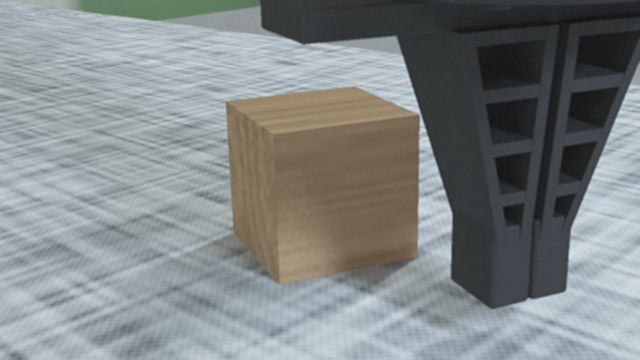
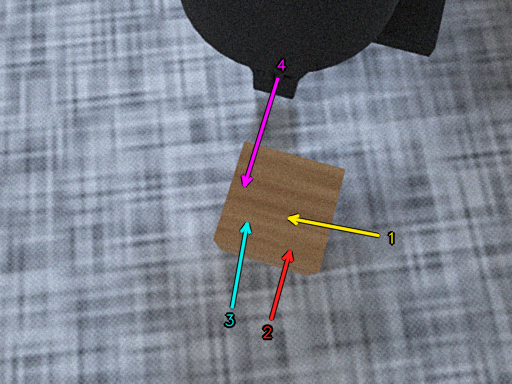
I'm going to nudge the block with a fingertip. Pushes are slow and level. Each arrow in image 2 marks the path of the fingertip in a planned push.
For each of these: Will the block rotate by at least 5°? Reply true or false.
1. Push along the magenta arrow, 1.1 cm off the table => true
